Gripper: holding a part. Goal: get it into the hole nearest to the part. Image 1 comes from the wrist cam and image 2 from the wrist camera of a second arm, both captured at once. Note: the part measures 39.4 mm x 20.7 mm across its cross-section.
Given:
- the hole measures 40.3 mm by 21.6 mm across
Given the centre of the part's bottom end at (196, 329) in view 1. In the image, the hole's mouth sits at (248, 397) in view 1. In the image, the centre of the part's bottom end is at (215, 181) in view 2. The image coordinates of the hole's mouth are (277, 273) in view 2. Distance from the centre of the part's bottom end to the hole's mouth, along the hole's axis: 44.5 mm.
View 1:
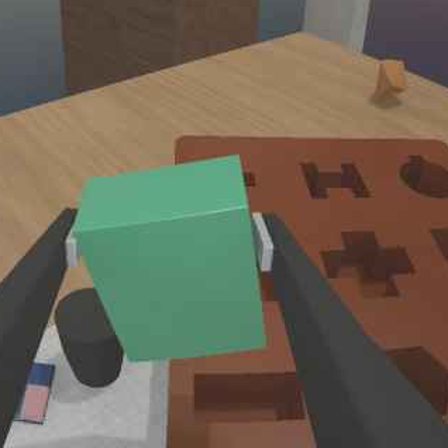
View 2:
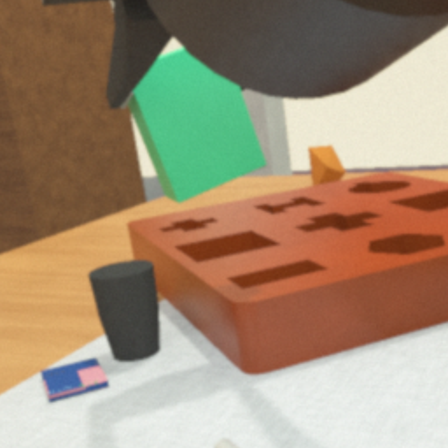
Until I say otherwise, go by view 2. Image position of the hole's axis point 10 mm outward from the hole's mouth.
(274, 251)
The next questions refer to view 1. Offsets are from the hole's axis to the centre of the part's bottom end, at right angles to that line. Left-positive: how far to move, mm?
-21.2 mm
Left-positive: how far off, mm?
21.2 mm
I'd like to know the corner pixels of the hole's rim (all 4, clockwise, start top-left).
(193, 373), (298, 371), (306, 419), (193, 422)
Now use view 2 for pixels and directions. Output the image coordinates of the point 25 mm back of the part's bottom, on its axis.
(193, 122)
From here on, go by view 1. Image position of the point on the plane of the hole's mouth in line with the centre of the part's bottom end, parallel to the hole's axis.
(188, 401)
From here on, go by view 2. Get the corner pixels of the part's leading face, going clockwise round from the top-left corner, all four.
(165, 197), (249, 161), (267, 165), (179, 203)
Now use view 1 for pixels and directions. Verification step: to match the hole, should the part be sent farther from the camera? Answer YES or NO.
YES
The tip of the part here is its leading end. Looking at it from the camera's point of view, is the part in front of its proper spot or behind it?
front
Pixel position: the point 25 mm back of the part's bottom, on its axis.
(181, 273)
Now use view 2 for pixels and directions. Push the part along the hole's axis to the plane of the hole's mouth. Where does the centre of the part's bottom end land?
(231, 285)
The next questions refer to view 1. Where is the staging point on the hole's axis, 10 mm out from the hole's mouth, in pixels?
(252, 383)
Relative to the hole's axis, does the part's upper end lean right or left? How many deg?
13° left
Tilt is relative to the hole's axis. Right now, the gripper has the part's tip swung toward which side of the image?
Right
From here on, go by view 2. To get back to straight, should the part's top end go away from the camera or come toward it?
Away
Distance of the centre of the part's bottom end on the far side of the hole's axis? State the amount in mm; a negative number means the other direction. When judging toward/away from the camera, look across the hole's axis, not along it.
-8.6
